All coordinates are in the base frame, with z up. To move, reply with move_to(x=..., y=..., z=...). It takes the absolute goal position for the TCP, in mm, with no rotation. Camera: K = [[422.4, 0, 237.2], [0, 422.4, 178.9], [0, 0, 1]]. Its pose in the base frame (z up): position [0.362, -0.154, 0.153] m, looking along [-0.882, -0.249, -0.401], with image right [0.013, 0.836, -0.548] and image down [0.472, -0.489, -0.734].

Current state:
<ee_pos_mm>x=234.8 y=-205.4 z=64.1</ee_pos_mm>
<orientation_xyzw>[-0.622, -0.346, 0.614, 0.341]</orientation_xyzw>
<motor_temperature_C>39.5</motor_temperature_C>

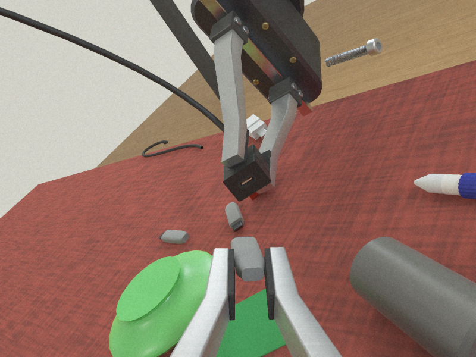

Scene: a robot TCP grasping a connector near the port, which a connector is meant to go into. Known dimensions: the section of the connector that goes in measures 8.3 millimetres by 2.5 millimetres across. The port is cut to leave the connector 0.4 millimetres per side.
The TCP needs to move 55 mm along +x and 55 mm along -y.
move_to(x=289.8, y=-260.4, z=64.1)

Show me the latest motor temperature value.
39.5 C

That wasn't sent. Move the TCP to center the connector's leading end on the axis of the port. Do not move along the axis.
move_to(x=234.8, y=-201.5, z=63.9)
